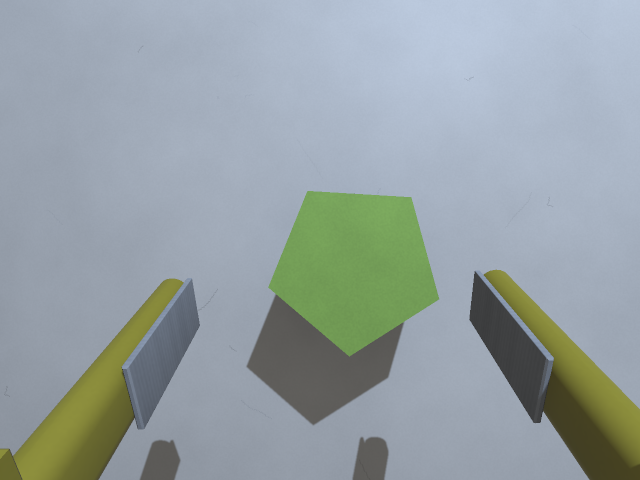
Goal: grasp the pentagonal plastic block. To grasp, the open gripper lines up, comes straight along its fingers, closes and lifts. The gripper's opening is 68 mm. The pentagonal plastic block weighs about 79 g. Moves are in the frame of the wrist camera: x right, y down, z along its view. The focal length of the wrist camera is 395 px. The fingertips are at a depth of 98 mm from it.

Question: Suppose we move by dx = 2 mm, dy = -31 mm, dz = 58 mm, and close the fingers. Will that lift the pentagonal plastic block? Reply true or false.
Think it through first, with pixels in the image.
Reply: Open fingertips: (248, 200) and (420, 194)
Their height above the table: 19 mm
Way in: clear.
The fingers overlap it by 29 mm from their tips.
Width at the pads: 43 mm
Once gripped, the pads press on it about 20° from head-on.
Weight: about 79 g
Center of mass: (351, 266)
The pads can hold that.
Answer: true
